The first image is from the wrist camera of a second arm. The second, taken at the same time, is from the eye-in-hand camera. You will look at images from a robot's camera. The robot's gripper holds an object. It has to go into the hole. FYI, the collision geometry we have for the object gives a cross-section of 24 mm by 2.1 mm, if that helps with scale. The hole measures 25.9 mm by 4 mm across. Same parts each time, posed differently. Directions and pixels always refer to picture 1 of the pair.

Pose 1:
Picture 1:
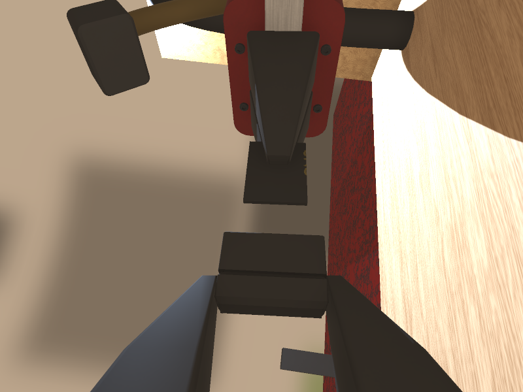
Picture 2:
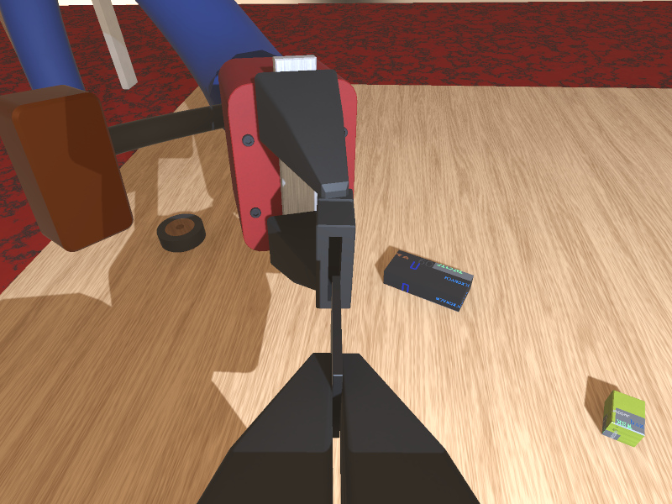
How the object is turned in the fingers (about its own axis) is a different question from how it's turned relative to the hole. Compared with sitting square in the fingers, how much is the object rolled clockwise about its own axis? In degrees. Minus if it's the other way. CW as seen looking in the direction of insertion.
0.0
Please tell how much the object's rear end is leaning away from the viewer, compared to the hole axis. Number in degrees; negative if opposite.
0.0

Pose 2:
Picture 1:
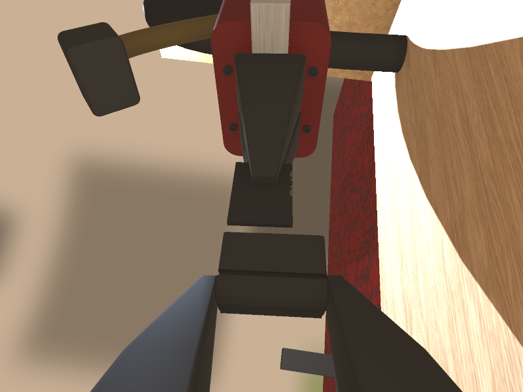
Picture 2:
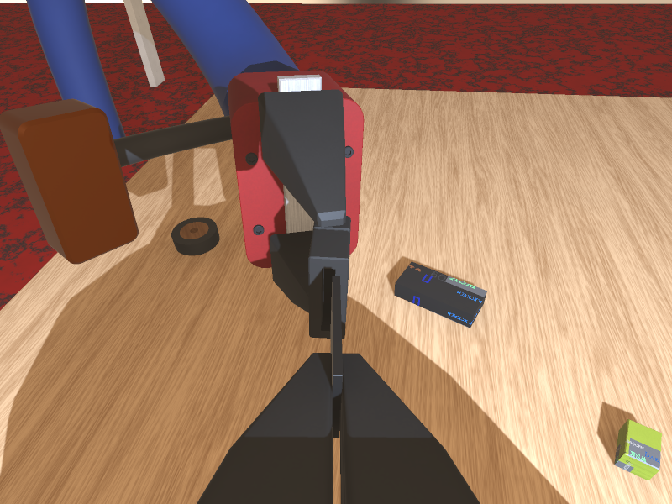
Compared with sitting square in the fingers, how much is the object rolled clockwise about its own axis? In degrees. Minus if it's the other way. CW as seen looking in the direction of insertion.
0.0
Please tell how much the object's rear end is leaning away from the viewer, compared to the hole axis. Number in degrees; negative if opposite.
3.2

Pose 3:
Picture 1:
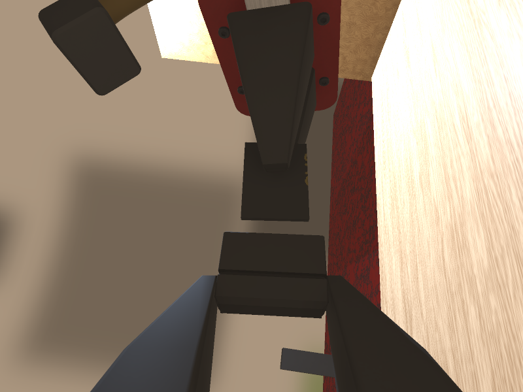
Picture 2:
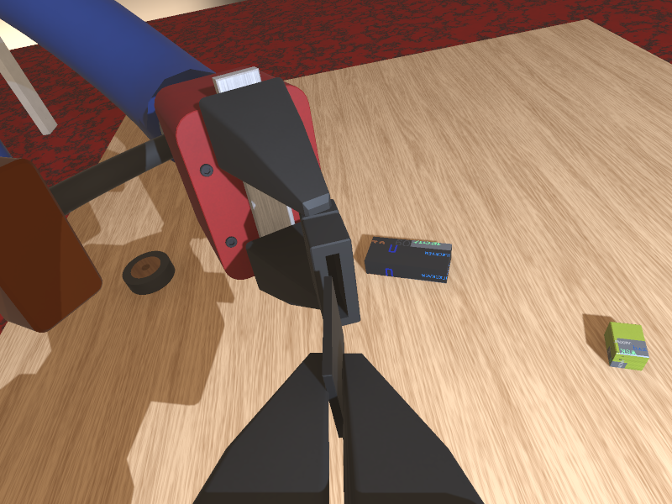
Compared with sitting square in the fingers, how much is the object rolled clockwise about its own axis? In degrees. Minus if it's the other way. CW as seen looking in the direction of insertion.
-10.1
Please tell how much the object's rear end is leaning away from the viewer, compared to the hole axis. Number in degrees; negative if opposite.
-11.7

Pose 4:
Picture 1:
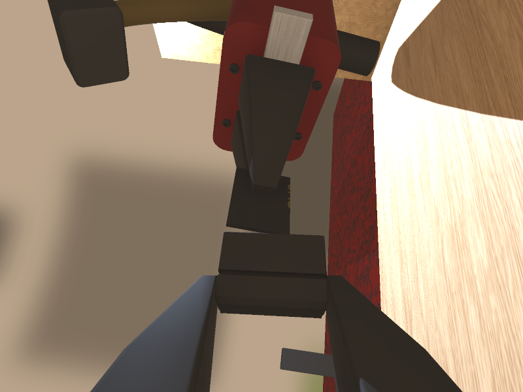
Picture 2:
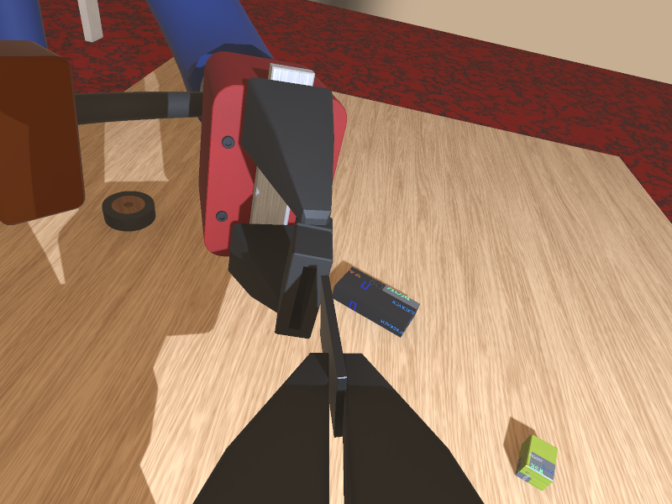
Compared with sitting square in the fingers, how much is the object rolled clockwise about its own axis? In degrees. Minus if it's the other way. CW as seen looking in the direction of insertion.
0.1
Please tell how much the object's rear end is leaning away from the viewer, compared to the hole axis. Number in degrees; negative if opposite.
7.3

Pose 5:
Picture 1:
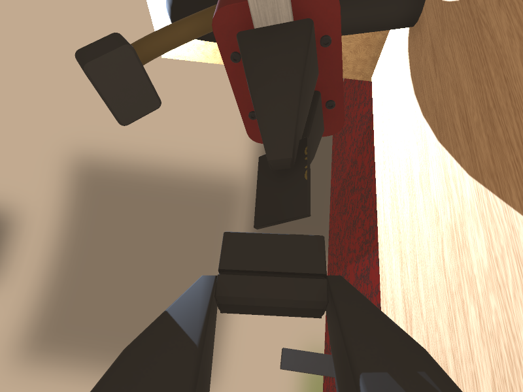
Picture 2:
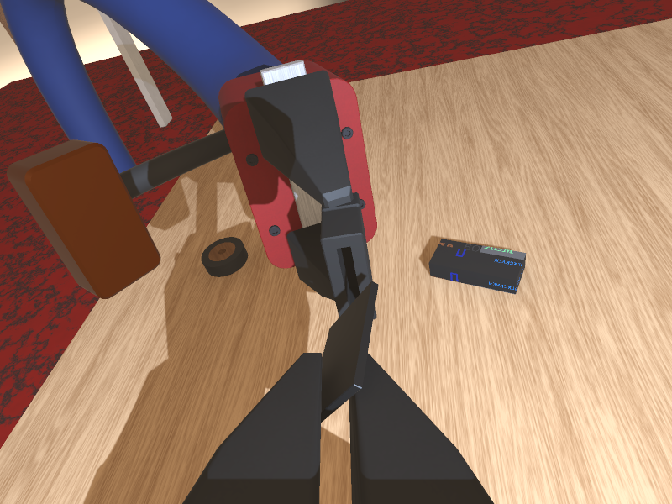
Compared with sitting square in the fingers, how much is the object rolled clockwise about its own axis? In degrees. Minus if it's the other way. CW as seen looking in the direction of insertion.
26.8
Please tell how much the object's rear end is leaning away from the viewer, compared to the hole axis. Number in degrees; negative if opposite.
-11.3
